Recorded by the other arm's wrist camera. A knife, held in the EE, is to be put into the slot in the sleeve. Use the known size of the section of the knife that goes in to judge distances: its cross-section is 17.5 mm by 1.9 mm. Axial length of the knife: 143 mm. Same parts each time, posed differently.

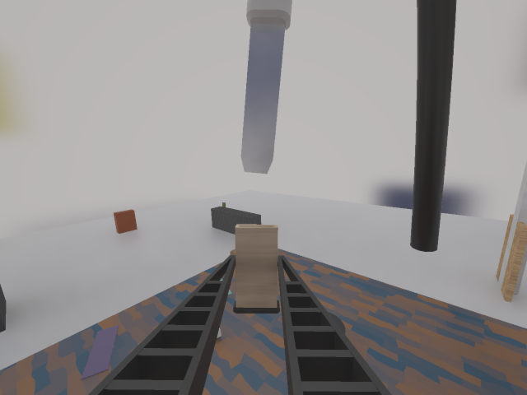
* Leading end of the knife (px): (255, 172)
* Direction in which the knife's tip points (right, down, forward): [-0.09, 0.99, 0.12]

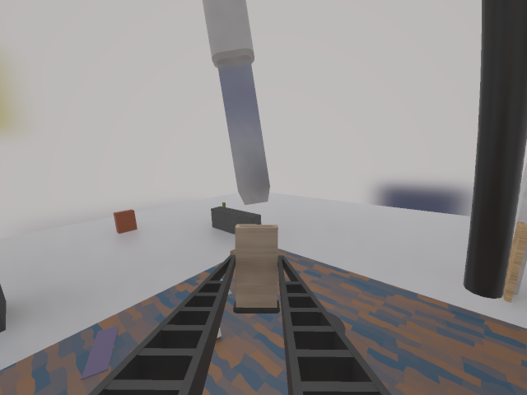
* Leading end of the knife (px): (256, 203)
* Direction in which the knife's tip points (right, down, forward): [0.15, 0.99, 0.06]

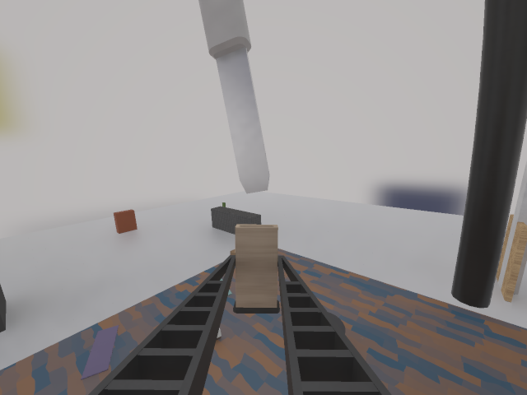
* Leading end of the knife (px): (257, 191)
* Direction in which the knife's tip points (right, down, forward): [0.18, 0.98, 0.11]

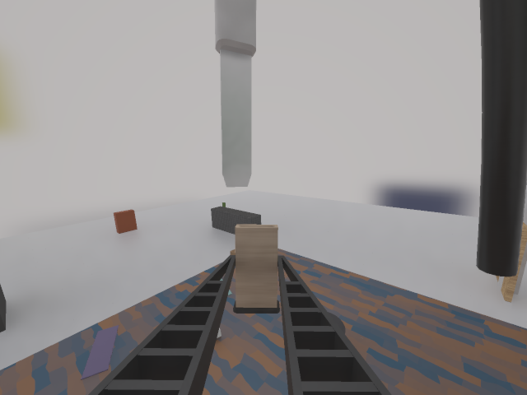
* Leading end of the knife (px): (237, 186)
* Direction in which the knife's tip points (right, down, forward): [-0.01, 0.99, 0.11]

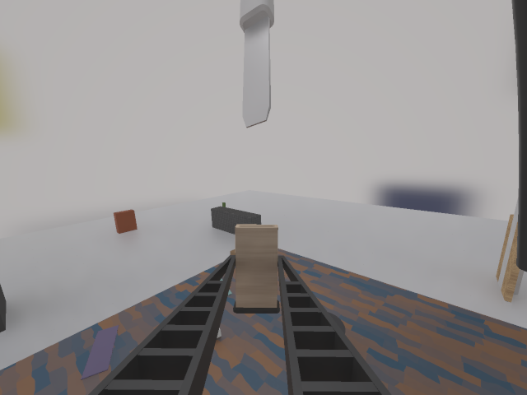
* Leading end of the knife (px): (256, 124)
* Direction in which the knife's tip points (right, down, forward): [0.01, 0.96, -0.28]

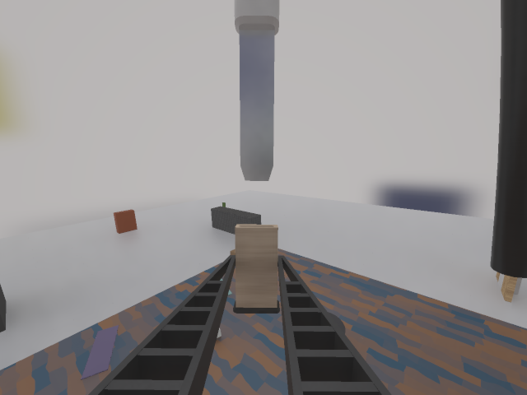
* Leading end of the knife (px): (256, 180)
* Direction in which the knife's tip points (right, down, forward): [-0.01, 0.99, 0.11]

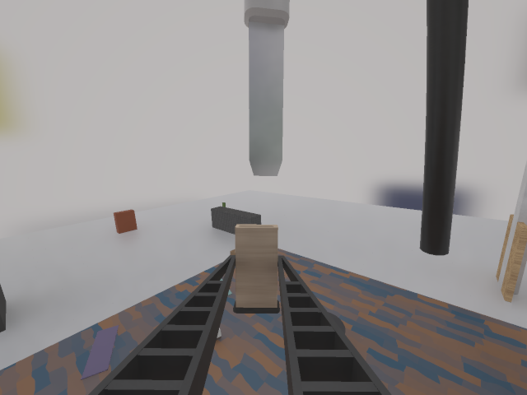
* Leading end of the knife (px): (265, 175)
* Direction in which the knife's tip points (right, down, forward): [-0.01, 0.99, 0.11]

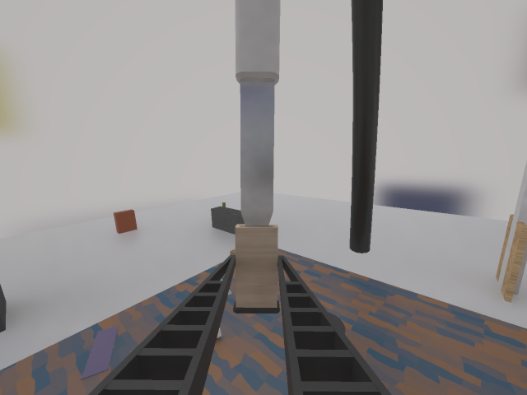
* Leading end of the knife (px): (256, 225)
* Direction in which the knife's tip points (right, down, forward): [-0.01, 0.99, 0.11]
